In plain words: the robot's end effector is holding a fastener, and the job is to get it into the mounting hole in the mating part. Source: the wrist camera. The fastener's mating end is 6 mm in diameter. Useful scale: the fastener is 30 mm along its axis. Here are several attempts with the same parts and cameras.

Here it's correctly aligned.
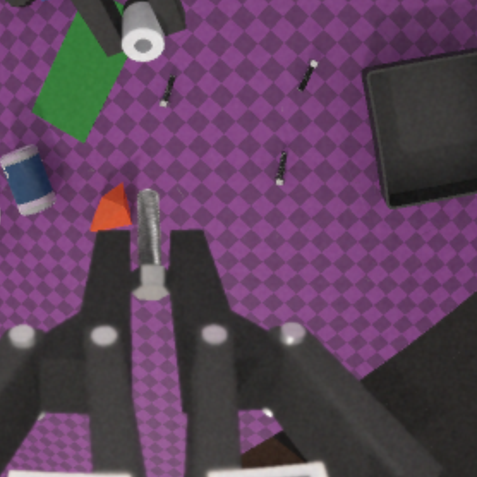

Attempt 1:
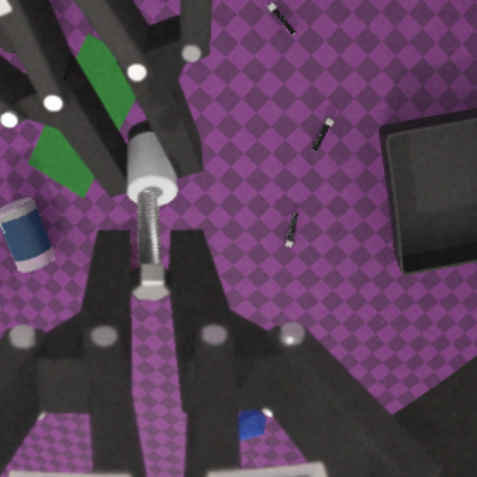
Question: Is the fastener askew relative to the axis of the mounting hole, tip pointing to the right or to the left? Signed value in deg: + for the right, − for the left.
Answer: 0
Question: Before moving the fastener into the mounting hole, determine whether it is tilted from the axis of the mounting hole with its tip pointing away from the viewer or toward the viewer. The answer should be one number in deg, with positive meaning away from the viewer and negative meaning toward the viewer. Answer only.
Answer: +1
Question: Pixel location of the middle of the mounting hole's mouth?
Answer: (152, 192)
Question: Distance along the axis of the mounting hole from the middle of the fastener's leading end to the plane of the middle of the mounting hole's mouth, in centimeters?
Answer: 1.00 cm

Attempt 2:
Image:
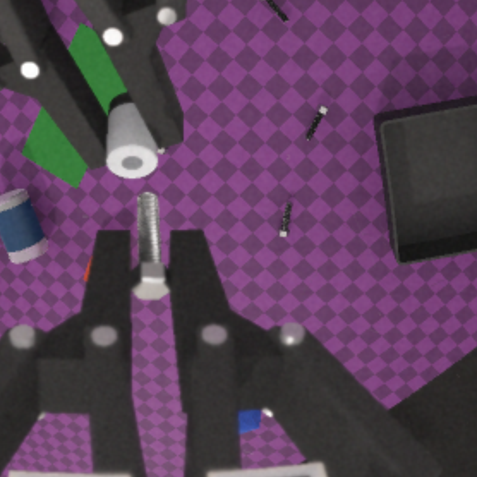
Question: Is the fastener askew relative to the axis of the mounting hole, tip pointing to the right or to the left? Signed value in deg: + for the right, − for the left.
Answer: 0
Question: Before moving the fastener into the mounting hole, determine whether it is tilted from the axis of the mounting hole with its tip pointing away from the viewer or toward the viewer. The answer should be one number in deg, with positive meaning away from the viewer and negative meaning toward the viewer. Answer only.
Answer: +5
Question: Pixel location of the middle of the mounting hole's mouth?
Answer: (132, 163)
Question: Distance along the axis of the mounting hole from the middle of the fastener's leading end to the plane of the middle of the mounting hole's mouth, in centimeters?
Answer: 1.55 cm

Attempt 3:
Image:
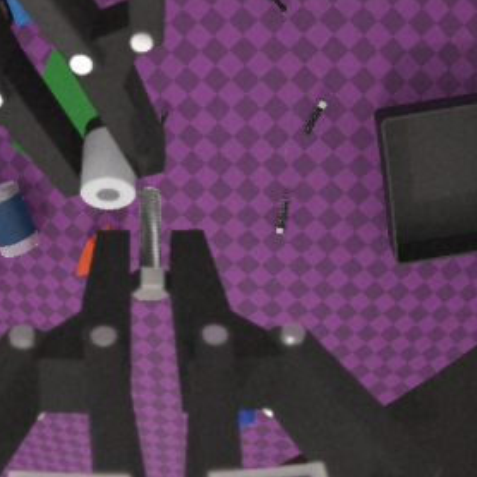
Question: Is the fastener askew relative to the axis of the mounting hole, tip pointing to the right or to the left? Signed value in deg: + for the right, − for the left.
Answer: +1
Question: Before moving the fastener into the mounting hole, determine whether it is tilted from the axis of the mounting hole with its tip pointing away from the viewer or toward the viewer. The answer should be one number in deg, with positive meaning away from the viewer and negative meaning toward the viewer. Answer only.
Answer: -2
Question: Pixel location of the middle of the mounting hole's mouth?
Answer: (108, 195)
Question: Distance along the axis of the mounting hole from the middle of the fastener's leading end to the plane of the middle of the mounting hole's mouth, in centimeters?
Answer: 0.02 cm

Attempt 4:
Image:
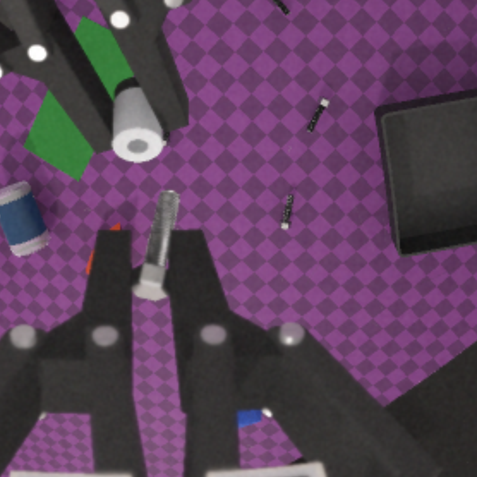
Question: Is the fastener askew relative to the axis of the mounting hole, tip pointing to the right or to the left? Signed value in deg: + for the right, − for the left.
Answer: +13
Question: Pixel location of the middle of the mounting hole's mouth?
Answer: (137, 146)
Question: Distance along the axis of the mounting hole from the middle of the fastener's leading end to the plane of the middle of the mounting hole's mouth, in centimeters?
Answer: 2.07 cm

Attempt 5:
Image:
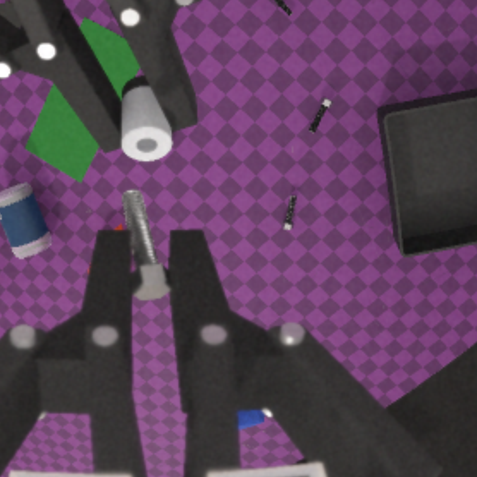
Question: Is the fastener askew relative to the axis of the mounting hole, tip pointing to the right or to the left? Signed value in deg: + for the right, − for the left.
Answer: -9
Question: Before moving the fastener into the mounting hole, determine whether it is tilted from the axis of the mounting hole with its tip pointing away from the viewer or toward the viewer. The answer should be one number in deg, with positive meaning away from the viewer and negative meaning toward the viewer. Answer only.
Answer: 0
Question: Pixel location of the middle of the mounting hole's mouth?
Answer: (146, 145)
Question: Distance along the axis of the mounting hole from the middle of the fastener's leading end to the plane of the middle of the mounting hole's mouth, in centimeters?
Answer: 2.02 cm

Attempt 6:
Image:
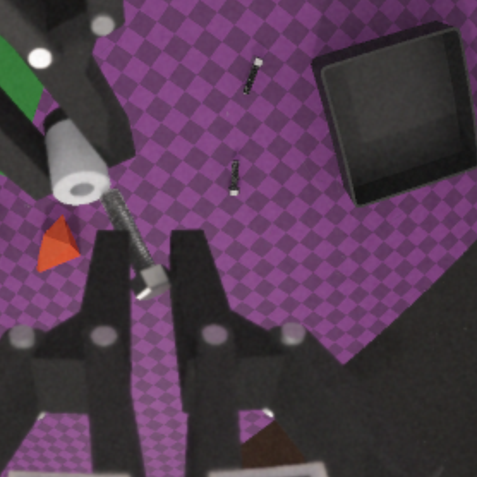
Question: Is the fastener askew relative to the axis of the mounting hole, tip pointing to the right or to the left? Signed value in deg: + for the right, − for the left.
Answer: -12
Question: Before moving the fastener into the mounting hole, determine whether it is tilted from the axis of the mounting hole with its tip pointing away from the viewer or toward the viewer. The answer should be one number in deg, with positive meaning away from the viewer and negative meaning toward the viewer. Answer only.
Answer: -6
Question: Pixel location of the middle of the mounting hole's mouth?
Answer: (82, 189)
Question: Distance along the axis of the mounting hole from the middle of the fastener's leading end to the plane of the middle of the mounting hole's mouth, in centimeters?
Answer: 0.08 cm
